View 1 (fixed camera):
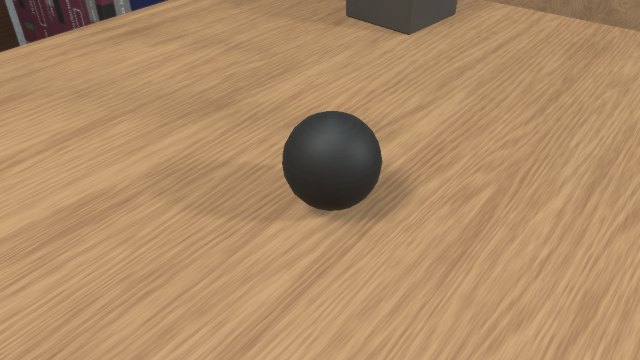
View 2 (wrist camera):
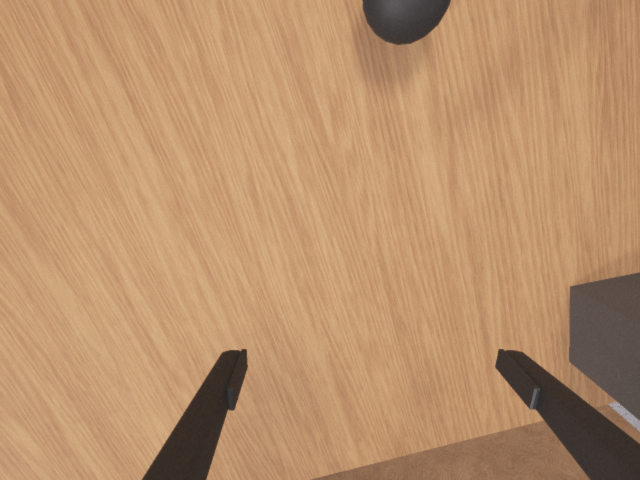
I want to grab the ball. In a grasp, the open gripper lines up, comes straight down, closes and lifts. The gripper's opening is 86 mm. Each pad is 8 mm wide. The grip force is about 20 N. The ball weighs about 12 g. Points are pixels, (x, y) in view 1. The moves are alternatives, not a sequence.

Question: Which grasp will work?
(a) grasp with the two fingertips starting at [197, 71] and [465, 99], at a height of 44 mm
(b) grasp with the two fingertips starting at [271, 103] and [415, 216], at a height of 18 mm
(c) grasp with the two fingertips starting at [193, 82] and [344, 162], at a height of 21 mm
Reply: (b)
